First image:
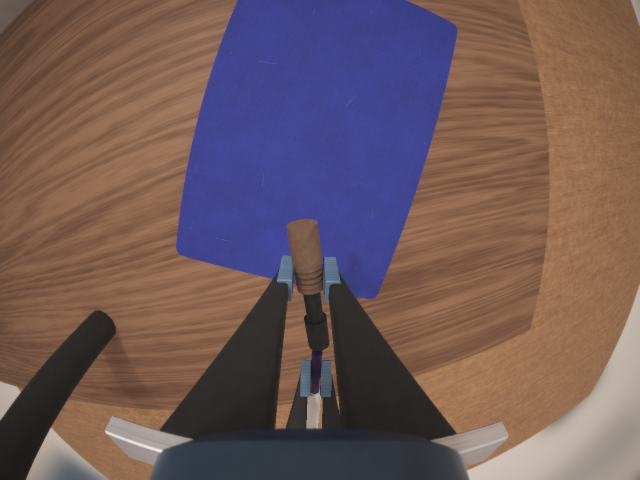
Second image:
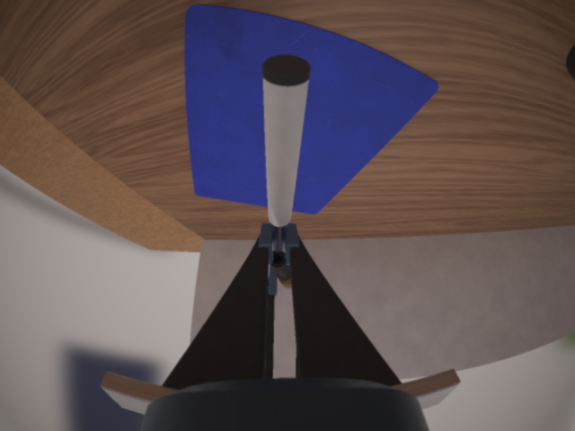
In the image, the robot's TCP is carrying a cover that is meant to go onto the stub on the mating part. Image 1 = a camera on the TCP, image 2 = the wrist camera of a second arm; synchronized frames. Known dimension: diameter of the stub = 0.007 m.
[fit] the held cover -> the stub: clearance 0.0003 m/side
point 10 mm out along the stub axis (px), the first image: (317, 341)
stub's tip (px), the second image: (278, 246)
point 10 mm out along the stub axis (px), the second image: (278, 251)
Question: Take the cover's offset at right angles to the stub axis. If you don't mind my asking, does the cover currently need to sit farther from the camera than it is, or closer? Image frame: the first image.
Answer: farther
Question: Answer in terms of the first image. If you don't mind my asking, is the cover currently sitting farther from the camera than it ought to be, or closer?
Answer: closer
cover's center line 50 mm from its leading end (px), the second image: (285, 274)
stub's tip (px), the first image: (317, 352)
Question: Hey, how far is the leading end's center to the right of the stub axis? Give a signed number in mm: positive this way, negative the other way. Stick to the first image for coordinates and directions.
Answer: 1
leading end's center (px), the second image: (277, 258)
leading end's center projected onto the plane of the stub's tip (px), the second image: (277, 253)
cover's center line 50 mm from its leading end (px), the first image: (308, 273)
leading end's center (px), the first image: (319, 344)
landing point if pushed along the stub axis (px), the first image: (318, 357)
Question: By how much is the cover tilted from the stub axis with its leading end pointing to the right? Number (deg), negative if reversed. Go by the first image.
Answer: 9.0
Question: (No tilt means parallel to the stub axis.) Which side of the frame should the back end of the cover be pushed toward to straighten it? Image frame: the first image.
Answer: Right
